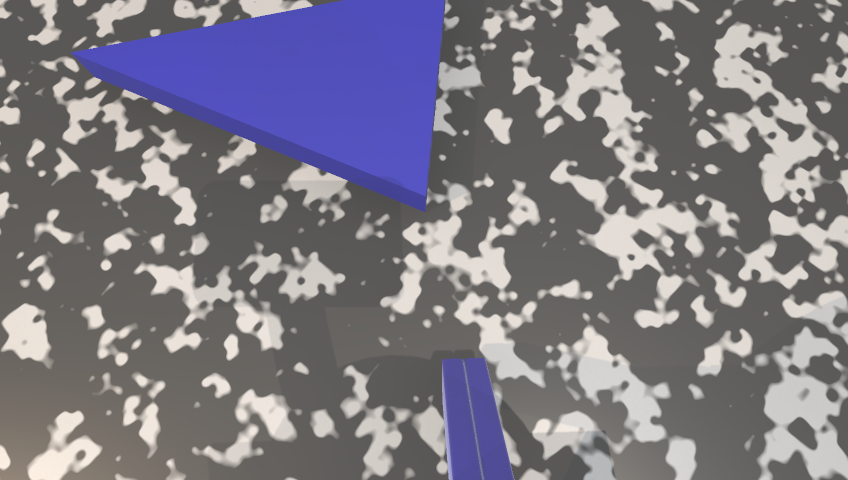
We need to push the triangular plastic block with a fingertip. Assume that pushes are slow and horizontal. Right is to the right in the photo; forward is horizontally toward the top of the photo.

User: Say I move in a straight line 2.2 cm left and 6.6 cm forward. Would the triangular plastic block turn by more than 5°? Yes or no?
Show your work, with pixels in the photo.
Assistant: The push goes from (463, 380) to (382, 146).
In the photo, it goes mostly up.
The center of mass is at (317, 83).
The push's line passes right of the center of mass.
Pushing up, right of the center of mass, turns it counterclockwise.
Answer: Yes
